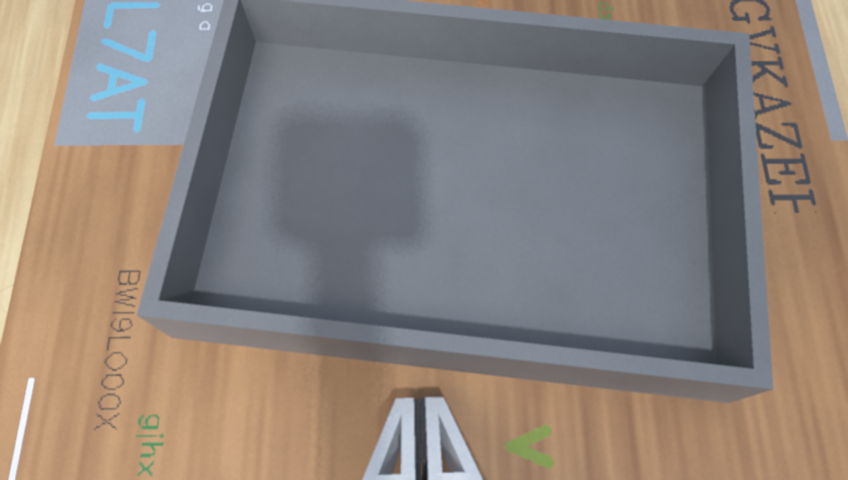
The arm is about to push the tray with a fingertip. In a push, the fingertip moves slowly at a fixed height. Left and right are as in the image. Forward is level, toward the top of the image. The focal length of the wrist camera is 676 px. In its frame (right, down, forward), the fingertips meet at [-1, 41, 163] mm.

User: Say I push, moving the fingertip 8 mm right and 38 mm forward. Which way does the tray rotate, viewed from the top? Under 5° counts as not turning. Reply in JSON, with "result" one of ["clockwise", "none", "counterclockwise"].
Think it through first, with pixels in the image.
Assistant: The push goes from [419, 409] to [450, 258].
In the image, it goes mostly up.
The center of mass is at [464, 190].
The push's line passes through the center of mass.
Pushing up, through the center of mass, slides it with almost no turn.
Answer: {"result": "none"}
